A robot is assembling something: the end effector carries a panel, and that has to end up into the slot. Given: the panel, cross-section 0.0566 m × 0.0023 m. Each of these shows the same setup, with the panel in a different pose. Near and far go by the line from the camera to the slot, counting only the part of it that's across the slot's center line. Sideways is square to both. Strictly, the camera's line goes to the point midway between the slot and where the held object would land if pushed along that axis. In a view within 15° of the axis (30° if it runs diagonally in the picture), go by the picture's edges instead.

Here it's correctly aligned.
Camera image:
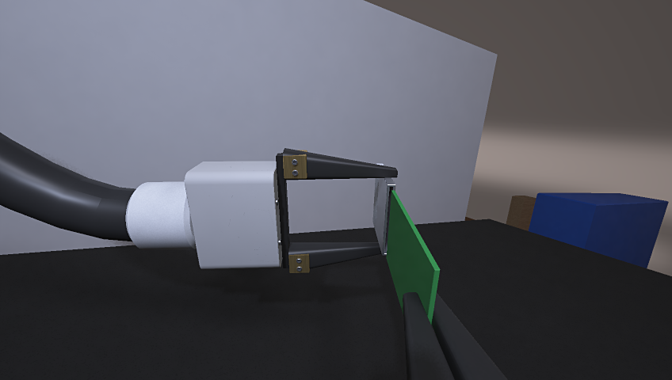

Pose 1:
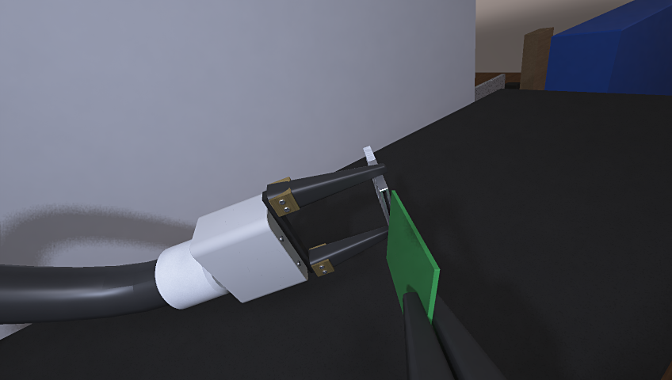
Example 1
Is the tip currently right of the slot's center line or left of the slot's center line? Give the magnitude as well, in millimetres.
left, 3 mm
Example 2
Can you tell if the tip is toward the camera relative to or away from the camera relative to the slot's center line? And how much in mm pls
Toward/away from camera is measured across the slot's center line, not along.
toward, 2 mm
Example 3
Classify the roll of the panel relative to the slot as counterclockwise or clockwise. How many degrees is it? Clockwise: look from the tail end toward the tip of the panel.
clockwise, 20°
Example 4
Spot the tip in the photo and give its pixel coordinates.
[390, 225]
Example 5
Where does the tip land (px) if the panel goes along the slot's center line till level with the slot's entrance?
[387, 217]
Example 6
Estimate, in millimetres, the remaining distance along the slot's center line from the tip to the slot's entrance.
9 mm

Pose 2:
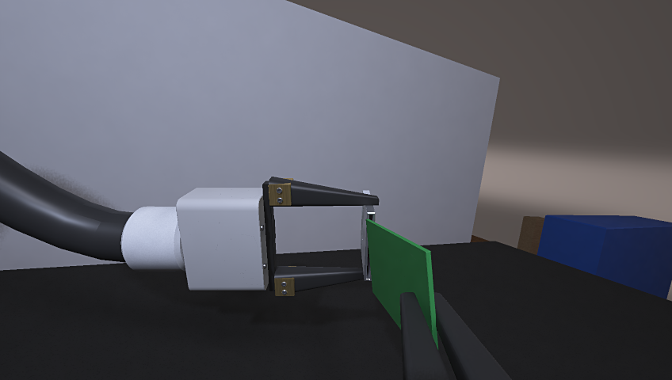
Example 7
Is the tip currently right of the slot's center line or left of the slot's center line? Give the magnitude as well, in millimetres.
0 mm
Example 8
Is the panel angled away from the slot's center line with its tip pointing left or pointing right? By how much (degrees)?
left, 14°
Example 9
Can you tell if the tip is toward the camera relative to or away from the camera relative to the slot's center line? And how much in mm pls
0 mm
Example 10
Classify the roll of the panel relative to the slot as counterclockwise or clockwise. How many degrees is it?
counterclockwise, 5°
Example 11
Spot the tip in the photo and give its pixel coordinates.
[370, 255]
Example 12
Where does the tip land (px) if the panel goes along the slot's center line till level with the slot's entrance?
[369, 248]
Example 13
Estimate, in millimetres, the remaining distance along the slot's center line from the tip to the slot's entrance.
12 mm

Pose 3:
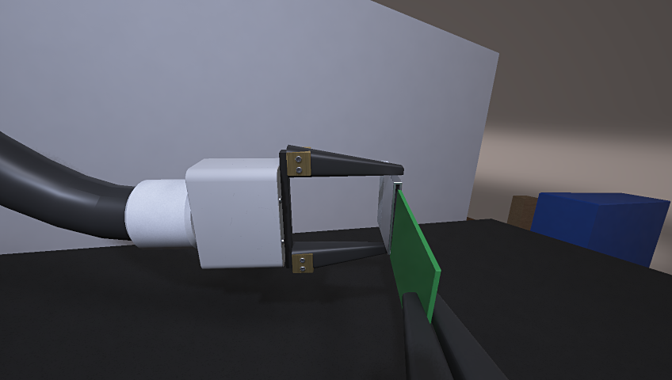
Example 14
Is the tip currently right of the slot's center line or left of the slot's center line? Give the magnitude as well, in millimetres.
left, 1 mm
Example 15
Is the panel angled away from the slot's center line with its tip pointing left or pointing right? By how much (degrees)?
right, 2°
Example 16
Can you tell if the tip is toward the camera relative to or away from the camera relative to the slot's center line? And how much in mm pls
away, 3 mm
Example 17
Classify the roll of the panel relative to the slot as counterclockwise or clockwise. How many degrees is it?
clockwise, 2°
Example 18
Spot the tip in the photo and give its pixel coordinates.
[395, 224]
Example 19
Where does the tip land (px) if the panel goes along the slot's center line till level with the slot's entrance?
[394, 223]
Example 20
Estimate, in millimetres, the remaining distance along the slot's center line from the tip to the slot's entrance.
2 mm

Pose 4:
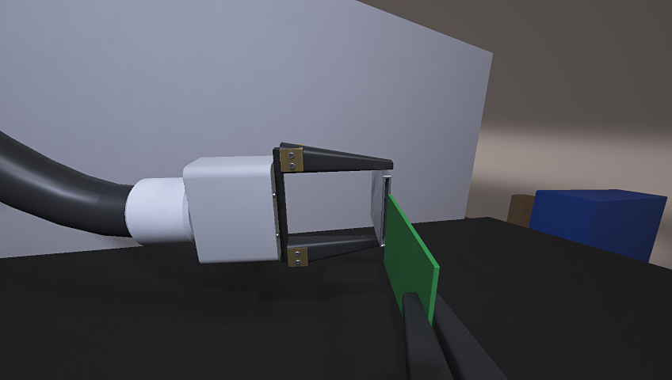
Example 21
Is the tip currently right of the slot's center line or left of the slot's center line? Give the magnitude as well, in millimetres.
left, 4 mm
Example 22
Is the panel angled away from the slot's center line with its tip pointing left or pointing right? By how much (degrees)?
left, 2°
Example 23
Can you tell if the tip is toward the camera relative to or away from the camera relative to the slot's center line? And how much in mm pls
away, 8 mm
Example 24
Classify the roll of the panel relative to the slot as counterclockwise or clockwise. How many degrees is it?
clockwise, 1°
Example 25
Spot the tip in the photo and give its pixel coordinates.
[387, 229]
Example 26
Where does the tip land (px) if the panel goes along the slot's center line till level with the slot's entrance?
[384, 223]
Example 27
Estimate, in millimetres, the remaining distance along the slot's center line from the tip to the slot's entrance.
11 mm

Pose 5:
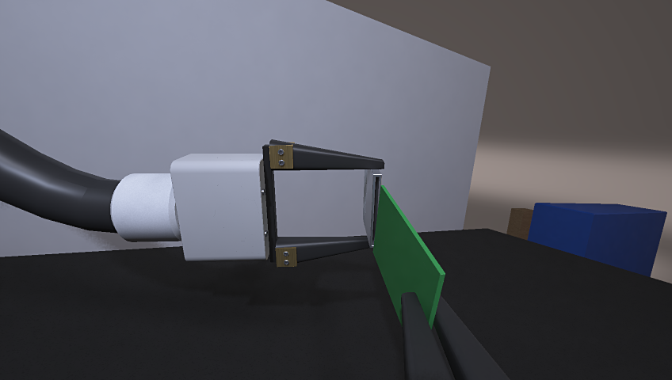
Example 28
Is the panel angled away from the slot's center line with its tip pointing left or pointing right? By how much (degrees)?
left, 4°
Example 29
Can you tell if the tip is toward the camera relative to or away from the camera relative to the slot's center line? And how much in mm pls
away, 3 mm
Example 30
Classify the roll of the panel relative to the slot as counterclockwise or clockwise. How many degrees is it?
clockwise, 2°
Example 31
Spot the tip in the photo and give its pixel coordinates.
[378, 220]
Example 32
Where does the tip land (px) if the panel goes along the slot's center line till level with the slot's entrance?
[376, 215]
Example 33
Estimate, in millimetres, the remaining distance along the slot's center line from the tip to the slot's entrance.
9 mm

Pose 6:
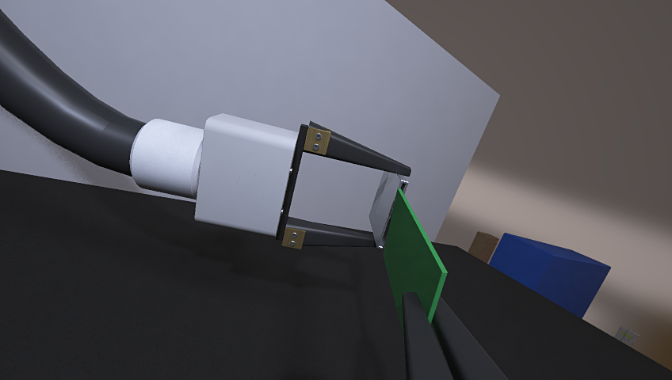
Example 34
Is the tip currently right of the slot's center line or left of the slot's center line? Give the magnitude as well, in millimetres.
left, 3 mm
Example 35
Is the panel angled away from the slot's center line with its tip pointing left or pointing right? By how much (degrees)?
right, 1°
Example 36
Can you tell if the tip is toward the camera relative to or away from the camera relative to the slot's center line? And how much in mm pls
toward, 1 mm
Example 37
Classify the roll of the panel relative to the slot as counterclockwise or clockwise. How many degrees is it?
counterclockwise, 8°
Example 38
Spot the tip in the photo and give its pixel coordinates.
[391, 223]
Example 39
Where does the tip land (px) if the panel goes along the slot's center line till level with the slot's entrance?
[388, 216]
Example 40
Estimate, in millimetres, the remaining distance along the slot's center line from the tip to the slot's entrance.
12 mm

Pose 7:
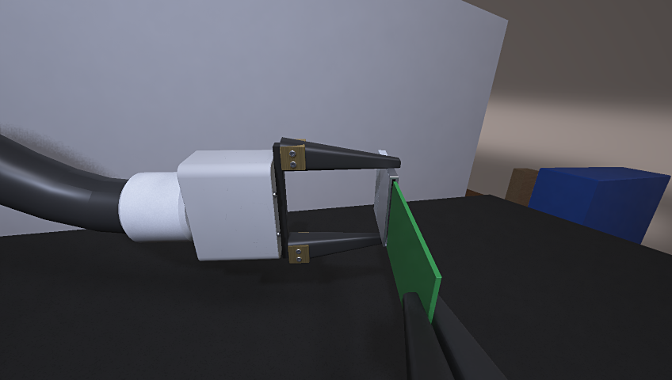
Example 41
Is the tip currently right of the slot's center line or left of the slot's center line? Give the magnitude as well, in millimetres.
0 mm
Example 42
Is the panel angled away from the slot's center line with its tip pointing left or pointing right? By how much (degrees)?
0°
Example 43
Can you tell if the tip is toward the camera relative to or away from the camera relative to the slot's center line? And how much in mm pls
0 mm
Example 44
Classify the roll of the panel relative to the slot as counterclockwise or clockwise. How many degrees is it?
0°
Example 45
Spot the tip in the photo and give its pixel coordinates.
[391, 216]
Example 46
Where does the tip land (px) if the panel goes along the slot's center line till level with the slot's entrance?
[390, 214]
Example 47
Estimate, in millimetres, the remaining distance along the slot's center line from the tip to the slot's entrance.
3 mm
